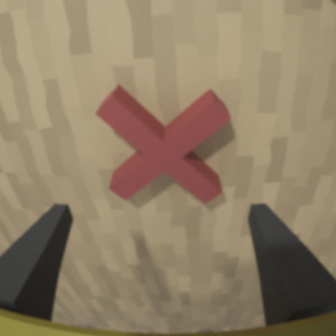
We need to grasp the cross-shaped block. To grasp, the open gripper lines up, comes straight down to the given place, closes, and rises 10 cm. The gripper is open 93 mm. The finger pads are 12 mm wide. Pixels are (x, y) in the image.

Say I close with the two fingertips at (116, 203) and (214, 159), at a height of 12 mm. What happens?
It's held firmly, and lifts cleanly.
